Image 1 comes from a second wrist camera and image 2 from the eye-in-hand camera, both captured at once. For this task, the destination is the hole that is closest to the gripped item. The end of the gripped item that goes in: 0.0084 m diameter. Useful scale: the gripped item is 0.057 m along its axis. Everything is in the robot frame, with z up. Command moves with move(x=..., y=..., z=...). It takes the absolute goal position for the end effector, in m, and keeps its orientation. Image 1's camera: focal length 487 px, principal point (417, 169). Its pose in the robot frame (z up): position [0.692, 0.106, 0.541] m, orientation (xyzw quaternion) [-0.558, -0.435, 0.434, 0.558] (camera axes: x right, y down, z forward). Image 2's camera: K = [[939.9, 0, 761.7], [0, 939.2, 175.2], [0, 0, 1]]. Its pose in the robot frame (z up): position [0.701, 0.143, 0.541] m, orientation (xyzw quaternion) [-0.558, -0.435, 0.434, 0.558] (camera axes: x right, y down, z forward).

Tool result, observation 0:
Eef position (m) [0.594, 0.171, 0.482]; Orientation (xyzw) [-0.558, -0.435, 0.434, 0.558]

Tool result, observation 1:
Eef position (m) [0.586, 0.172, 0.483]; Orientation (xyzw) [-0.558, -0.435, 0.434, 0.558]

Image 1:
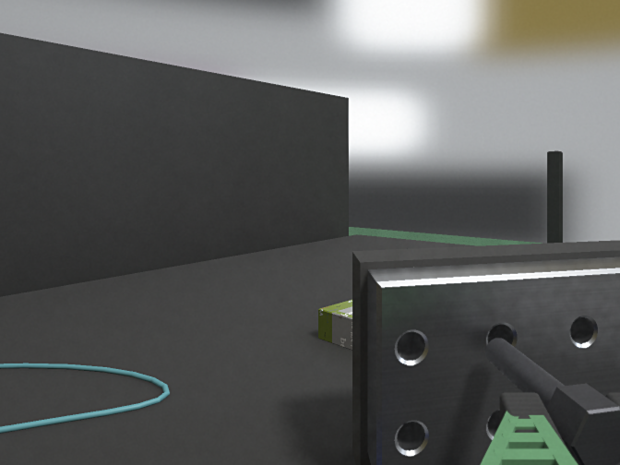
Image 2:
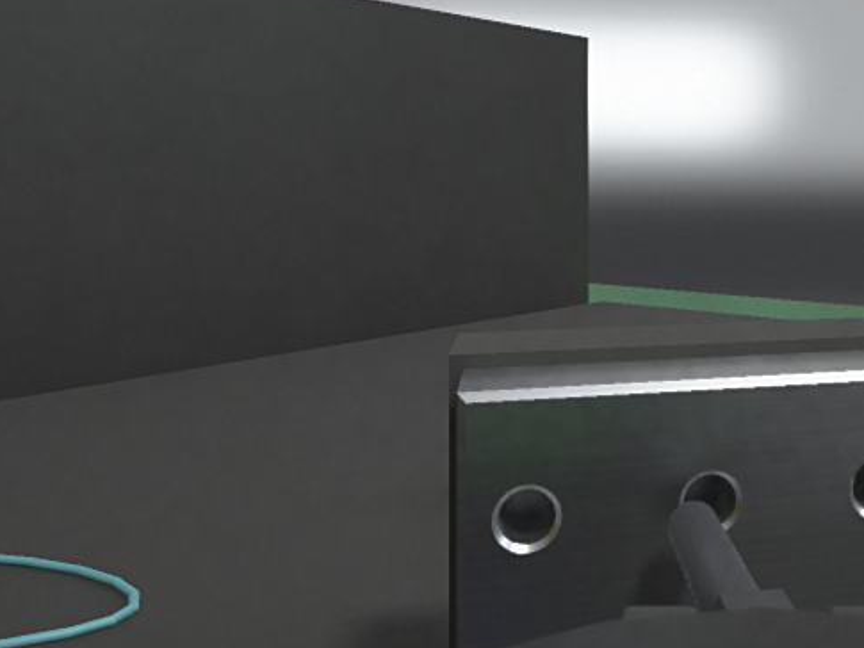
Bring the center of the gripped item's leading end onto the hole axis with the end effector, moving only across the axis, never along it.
move(x=0.586, y=0.176, z=0.484)

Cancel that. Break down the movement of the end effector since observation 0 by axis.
[-0.008, 0.001, 0.001]
